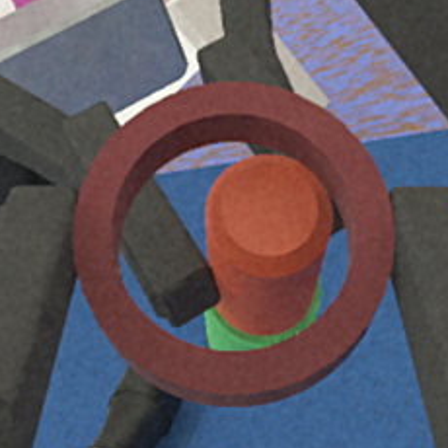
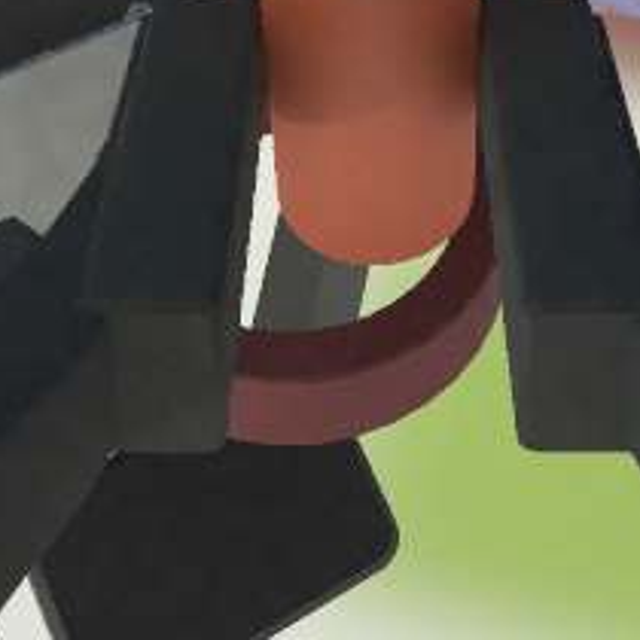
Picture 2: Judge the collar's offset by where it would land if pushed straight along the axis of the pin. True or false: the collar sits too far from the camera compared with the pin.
True

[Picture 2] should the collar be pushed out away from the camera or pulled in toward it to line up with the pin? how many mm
pulled in toward the camera, 2.9 mm

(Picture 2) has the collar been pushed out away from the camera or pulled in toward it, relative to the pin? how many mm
pushed out away from the camera, 2.9 mm

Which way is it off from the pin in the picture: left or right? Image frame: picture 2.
Left

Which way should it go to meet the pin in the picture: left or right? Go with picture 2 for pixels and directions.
Right
